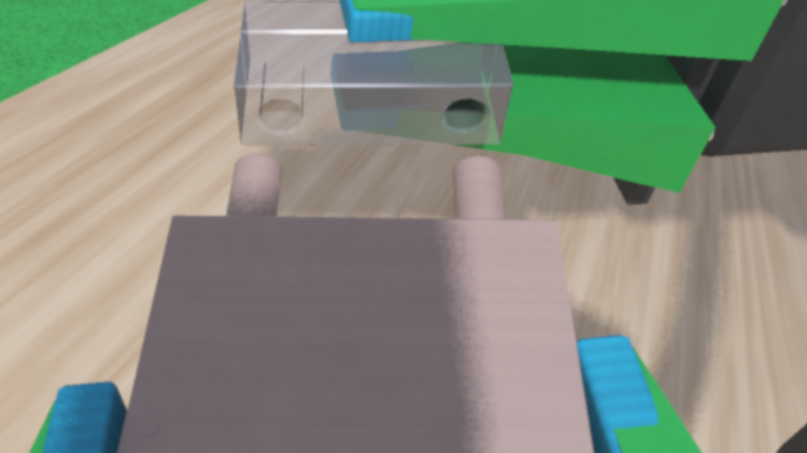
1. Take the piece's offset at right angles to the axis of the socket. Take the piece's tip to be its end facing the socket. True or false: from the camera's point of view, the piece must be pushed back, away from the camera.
True

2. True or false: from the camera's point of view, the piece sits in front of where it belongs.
True

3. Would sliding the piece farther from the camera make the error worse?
No

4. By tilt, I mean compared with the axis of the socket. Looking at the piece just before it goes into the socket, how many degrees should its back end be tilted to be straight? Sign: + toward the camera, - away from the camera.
+6°

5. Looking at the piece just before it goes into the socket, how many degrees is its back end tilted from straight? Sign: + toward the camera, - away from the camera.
-6°

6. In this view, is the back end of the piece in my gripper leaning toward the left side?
Yes

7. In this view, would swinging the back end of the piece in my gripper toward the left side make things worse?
Yes

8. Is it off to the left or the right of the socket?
left

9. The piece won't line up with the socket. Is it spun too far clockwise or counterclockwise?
It's spun 3° too far counterclockwise.

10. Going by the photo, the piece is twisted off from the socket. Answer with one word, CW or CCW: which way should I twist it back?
CW
